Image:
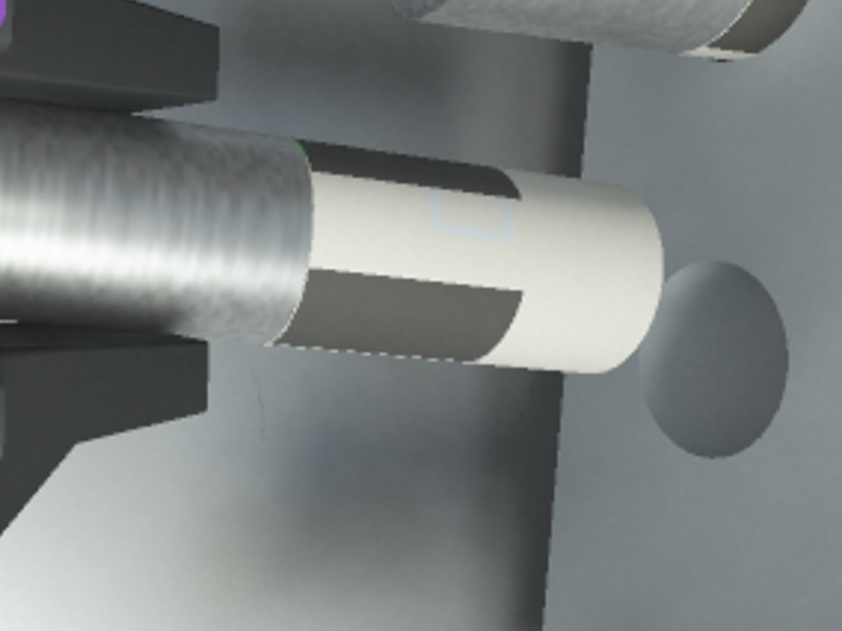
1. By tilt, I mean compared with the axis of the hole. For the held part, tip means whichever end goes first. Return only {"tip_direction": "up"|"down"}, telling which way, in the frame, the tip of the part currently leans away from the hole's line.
{"tip_direction": "down"}
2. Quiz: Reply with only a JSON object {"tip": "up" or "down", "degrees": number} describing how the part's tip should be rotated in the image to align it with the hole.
{"tip": "up", "degrees": 3}
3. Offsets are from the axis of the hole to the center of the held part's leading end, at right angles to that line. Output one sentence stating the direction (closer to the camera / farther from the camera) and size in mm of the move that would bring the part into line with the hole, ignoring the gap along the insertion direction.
Move it 4 mm closer to the camera.
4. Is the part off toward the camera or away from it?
away
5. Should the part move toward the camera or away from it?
toward
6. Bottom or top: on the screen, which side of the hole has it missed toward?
top
